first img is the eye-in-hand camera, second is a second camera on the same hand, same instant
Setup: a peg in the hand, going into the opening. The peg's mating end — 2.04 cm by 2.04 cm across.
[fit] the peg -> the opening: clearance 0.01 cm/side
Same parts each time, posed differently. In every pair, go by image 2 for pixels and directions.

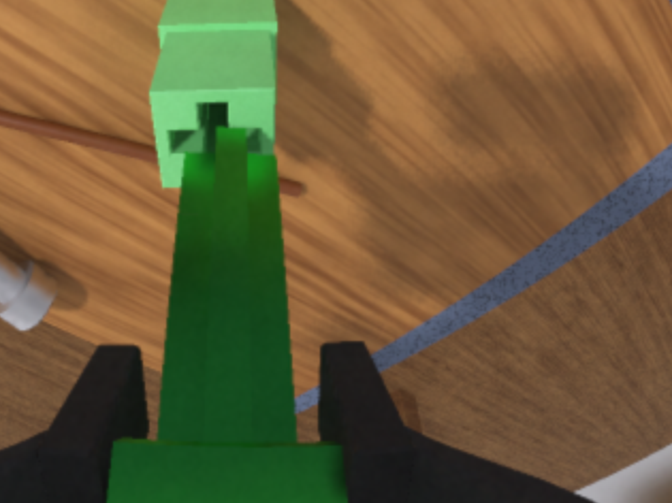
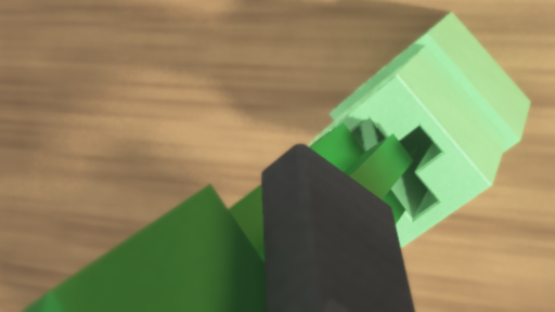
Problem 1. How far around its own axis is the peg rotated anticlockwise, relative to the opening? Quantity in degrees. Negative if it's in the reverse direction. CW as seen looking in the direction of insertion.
-4
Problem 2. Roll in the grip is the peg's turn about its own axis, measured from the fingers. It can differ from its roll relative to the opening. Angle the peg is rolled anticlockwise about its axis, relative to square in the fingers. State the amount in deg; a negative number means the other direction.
-4
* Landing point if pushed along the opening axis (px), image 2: (367, 167)

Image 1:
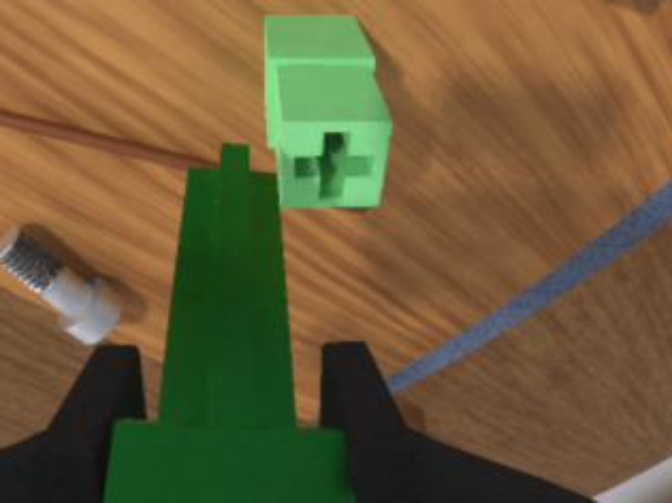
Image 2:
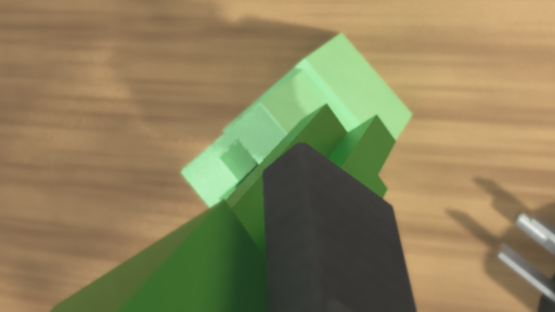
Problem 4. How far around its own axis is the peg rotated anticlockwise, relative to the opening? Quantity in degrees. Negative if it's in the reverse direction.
-6
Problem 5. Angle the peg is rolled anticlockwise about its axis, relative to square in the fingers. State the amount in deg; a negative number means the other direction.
-6
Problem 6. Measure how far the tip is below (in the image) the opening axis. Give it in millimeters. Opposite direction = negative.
-14
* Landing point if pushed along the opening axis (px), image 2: (358, 136)

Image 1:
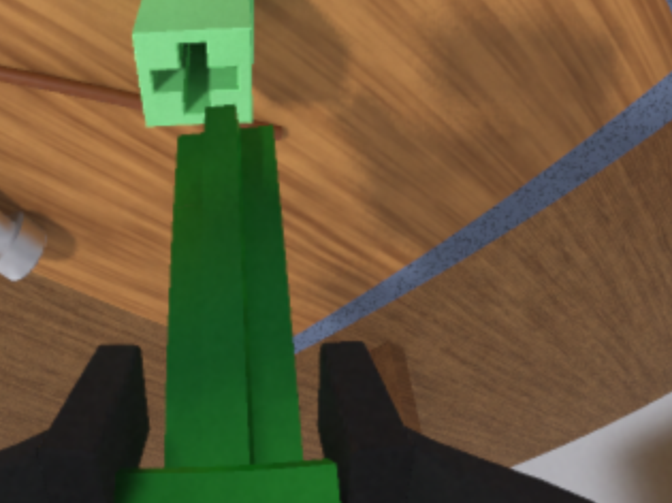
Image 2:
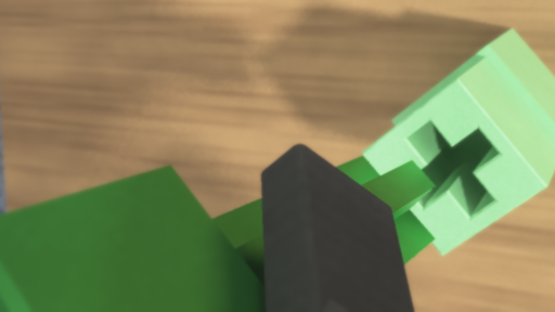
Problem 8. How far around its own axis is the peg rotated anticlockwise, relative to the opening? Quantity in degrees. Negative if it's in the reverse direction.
6
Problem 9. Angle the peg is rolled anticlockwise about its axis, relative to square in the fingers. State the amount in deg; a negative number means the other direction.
6
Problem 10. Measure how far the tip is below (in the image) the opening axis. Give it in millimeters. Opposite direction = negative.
3
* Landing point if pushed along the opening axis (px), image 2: (414, 178)

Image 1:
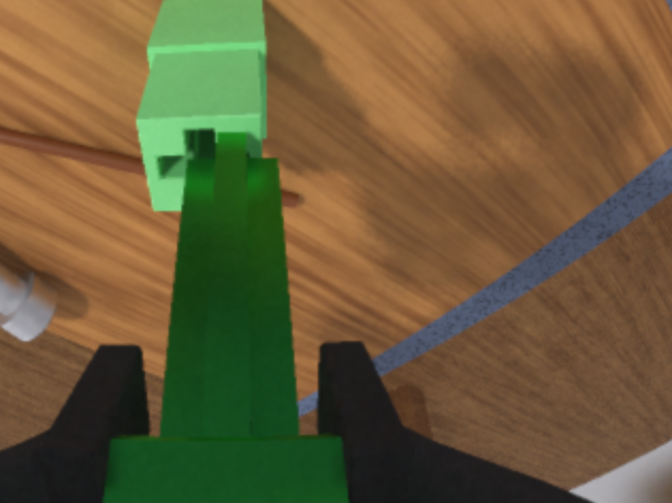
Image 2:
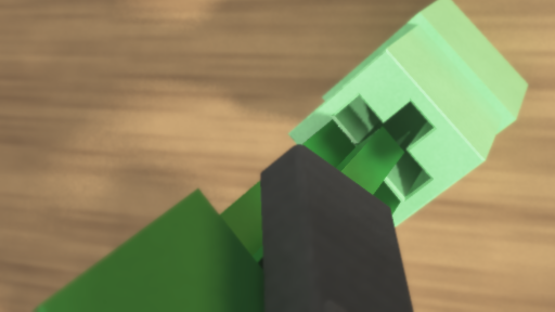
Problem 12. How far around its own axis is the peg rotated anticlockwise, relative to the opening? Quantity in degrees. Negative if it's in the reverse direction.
-1
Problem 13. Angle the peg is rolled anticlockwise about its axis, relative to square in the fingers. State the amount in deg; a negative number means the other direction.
0
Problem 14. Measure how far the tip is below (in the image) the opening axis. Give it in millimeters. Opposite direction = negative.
5
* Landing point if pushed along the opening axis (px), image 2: (356, 167)
